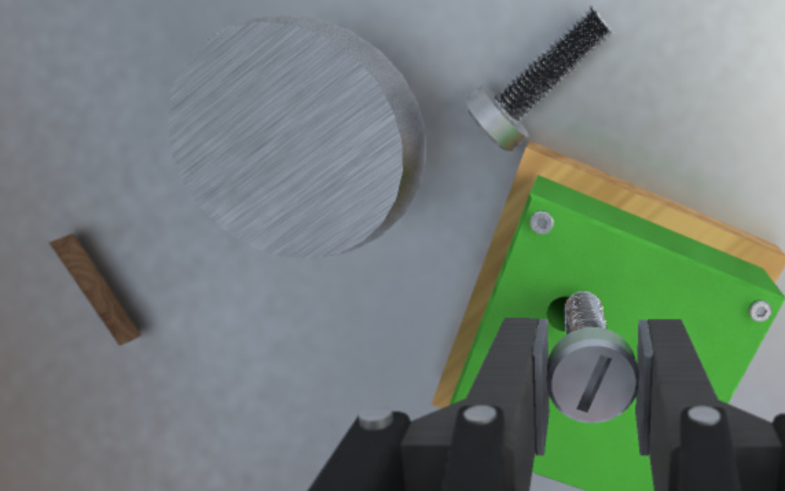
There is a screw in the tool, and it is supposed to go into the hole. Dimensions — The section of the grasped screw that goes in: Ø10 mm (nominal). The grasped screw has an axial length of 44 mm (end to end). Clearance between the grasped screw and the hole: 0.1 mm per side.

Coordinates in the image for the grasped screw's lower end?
[583, 308]
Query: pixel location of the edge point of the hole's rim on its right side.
[584, 315]
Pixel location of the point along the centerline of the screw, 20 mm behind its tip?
[587, 337]
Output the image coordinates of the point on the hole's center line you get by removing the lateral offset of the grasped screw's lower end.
[565, 319]
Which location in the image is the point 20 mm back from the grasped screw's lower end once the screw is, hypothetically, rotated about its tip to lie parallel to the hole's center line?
[582, 338]
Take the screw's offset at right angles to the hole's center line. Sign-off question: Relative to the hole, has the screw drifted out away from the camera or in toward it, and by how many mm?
In toward the camera, 3.6 mm
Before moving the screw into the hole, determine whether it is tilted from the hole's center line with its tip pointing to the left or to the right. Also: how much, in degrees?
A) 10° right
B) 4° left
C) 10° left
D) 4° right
B
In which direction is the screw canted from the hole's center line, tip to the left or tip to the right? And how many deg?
4° left
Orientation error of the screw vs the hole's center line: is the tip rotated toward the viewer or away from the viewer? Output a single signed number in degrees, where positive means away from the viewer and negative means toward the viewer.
1
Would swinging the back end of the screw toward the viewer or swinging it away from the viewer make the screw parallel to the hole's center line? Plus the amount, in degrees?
1° away
